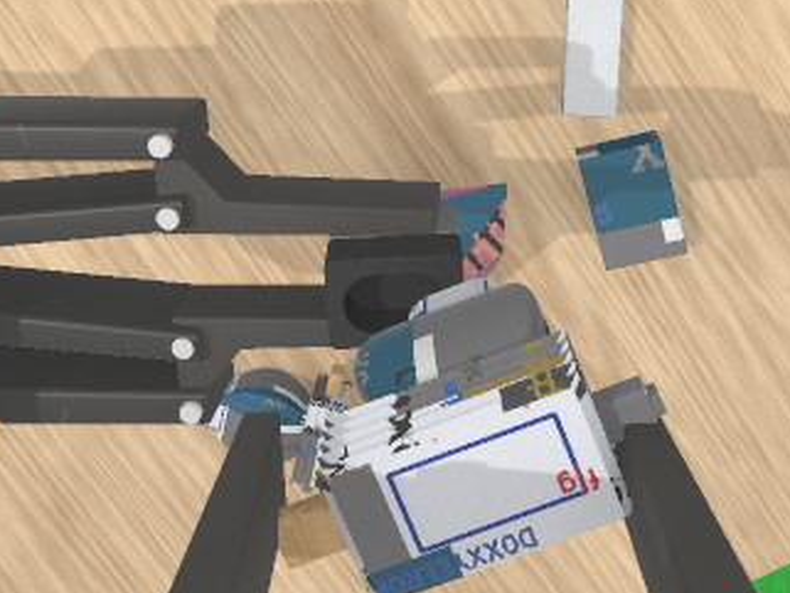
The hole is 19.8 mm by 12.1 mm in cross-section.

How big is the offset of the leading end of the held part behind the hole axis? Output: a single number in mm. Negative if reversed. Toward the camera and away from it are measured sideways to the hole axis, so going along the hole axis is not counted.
1.0
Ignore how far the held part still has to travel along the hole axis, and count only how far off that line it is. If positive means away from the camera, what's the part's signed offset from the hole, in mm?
+1.0 mm
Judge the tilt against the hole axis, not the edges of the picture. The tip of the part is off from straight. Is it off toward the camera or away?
away
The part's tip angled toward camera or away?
away
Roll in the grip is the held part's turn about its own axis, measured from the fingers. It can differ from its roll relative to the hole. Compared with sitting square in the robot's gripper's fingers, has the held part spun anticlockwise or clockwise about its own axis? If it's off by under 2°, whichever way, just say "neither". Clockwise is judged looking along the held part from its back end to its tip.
anticlockwise
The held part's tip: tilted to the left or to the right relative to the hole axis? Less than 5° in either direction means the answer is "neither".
neither
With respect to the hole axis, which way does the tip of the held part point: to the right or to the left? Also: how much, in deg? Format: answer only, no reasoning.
0°
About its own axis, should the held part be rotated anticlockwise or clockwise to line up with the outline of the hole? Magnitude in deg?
clockwise, 19°
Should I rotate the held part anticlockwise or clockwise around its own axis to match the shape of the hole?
clockwise
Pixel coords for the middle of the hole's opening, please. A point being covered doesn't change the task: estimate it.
[395, 303]
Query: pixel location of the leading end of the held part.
[459, 315]
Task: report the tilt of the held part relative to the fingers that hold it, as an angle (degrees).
0°
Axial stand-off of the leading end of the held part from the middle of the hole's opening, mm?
3.3 mm
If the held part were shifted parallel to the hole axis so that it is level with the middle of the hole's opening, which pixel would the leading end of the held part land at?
[458, 306]
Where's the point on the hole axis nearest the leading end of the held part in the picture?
[395, 312]
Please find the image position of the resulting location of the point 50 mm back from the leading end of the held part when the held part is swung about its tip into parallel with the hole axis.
[477, 503]
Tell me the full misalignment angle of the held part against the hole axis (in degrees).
5°
